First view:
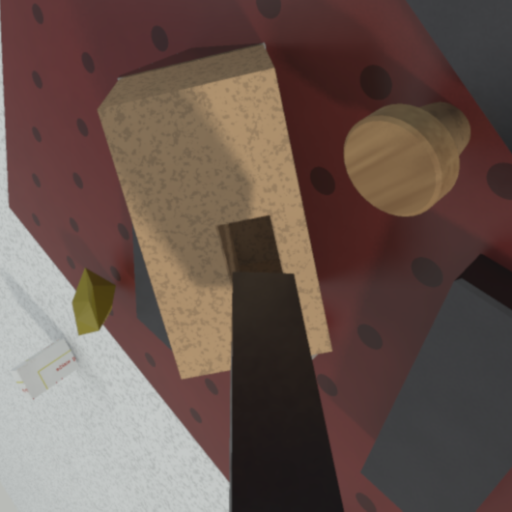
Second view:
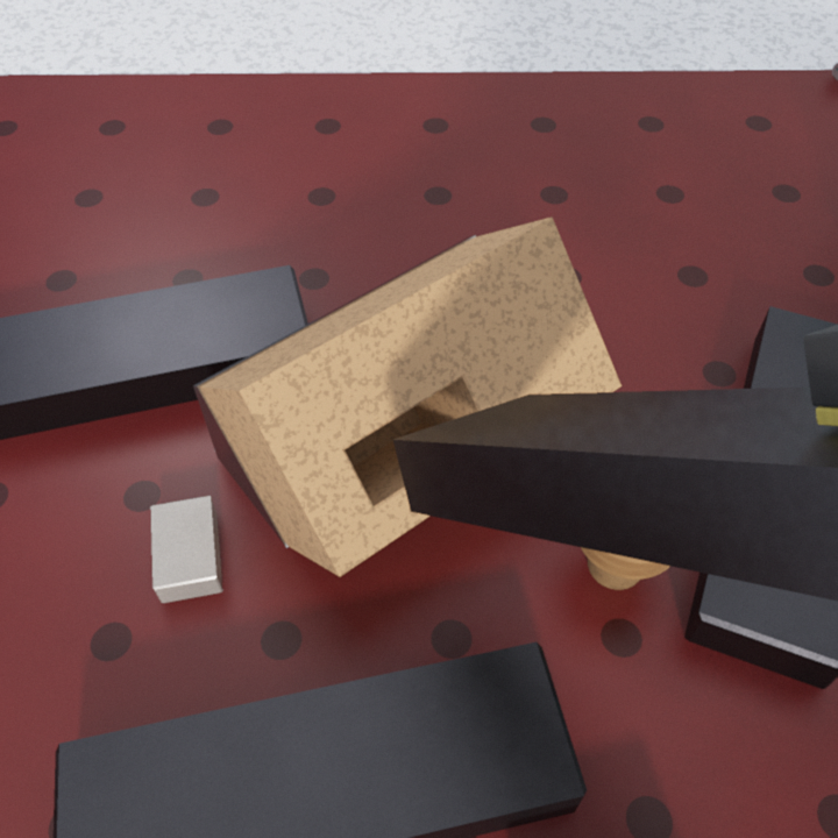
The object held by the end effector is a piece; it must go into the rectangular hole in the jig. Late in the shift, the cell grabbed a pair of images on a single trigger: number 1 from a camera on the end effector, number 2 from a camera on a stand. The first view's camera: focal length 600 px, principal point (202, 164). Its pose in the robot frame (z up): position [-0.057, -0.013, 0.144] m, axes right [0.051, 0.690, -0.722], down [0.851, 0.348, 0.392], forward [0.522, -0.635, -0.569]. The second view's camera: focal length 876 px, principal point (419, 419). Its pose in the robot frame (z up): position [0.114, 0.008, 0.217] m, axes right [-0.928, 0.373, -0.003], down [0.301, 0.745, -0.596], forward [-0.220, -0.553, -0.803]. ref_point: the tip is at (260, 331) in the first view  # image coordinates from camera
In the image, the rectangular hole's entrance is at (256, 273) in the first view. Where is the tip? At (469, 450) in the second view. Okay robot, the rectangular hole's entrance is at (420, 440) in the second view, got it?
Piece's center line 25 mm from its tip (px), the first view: (265, 393)
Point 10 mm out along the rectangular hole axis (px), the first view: (258, 290)
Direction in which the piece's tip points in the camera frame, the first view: [0.05, -0.28, 0.96]
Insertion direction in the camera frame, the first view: [0.02, -0.34, 0.94]
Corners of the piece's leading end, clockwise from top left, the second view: (396, 443), (522, 400), (535, 457), (411, 504)
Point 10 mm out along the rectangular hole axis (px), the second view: (438, 443)
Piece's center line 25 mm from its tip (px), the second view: (540, 455)
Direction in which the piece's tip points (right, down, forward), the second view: [-0.49, -0.01, 0.87]
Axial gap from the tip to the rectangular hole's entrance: 0.0274 m
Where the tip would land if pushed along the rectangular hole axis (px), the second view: (413, 440)
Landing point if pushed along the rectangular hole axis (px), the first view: (254, 277)
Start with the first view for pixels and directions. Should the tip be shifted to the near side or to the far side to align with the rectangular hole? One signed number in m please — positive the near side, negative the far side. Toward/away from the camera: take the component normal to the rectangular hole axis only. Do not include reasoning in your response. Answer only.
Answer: 0.0016
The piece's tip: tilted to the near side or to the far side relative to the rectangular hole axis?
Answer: Far side
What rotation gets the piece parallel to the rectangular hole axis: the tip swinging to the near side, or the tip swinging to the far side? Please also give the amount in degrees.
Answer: 4° to the near side
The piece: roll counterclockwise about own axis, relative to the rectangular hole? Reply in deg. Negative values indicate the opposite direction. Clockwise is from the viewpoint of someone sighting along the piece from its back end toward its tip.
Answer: -14
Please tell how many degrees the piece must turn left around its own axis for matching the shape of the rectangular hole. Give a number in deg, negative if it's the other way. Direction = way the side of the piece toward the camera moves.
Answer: 14
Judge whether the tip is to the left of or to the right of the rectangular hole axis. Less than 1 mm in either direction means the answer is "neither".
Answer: neither
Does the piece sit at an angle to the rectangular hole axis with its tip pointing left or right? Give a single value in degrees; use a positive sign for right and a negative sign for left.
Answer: 1
